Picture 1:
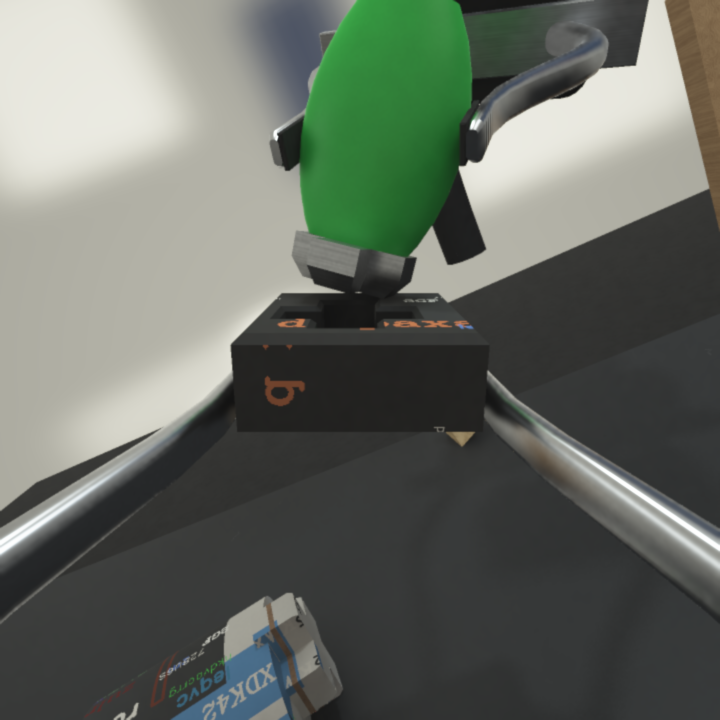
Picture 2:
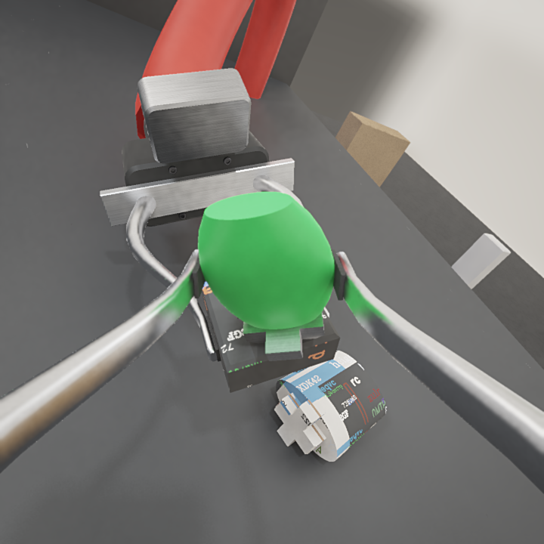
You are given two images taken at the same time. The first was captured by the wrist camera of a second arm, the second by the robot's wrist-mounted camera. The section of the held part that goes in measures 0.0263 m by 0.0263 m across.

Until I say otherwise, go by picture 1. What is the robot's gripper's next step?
Tilt the held part's tail end 12° left, pivoting on its tip. Twist it 20° counterclockwise, as seen from its tail end. Move the held part 0.0186 m to the near side. Then push it straight in.

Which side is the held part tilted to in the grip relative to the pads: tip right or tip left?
Left
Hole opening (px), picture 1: [347, 312]
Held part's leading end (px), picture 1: [348, 286]
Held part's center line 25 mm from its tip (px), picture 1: [372, 175]
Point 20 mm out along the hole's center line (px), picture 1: [347, 206]
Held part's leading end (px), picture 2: [286, 330]
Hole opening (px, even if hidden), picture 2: [268, 295]
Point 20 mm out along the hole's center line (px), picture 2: [269, 259]
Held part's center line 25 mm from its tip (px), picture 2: [274, 289]
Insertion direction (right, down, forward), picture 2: [-0.02, 0.67, 0.74]
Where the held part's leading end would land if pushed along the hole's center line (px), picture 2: [286, 333]
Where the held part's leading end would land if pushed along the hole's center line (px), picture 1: [348, 296]

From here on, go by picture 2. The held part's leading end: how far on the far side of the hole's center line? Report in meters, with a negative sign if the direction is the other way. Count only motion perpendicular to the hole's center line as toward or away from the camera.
-0.0171

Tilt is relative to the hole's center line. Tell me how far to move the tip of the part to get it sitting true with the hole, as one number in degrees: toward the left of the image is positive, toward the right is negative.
12°

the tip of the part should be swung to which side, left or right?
left

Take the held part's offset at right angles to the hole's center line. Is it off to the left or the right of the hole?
right
